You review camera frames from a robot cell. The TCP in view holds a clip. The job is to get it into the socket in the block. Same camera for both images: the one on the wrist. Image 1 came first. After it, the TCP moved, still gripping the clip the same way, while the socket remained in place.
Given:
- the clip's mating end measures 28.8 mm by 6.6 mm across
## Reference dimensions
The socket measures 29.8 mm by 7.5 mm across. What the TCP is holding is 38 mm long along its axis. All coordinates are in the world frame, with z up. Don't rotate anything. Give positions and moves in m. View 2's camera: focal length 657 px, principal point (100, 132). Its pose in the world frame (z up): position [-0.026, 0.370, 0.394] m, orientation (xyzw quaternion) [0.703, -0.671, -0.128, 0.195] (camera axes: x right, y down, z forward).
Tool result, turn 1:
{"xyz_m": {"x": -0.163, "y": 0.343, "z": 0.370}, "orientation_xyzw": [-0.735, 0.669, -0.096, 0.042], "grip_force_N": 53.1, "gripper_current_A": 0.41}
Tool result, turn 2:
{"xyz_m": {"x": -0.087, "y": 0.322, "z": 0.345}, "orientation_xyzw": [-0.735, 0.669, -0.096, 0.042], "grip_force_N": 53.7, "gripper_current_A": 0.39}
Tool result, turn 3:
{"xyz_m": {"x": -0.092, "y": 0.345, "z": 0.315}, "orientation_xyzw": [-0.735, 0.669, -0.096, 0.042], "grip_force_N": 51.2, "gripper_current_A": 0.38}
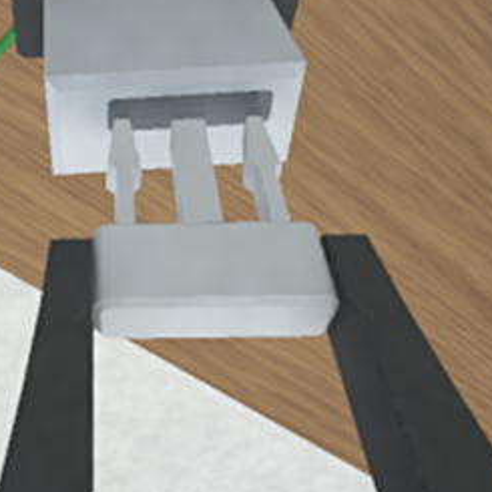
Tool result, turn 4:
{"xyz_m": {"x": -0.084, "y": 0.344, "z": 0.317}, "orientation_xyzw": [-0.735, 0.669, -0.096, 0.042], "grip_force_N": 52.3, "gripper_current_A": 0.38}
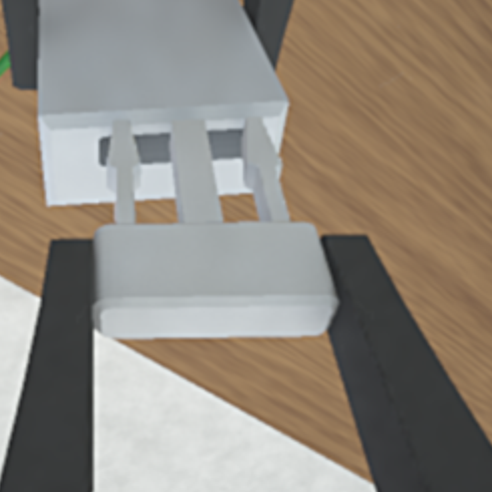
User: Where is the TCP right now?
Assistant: {"x": -0.084, "y": 0.344, "z": 0.317}
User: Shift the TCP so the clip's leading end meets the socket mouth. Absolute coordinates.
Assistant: {"x": -0.089, "y": 0.344, "z": 0.313}
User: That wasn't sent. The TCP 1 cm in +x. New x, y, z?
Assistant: {"x": -0.074, "y": 0.344, "z": 0.317}
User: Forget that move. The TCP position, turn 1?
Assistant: {"x": -0.163, "y": 0.343, "z": 0.370}
